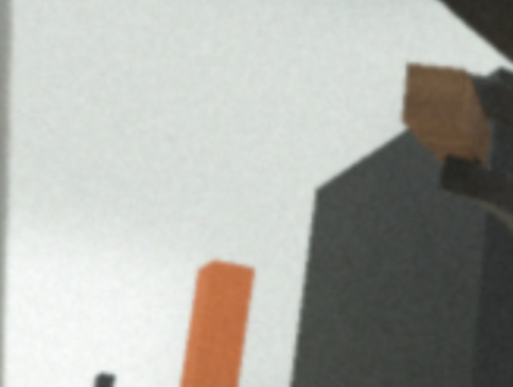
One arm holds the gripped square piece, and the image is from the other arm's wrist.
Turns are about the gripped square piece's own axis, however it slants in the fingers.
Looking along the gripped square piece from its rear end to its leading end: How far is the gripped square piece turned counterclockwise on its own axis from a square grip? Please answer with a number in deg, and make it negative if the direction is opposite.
-8
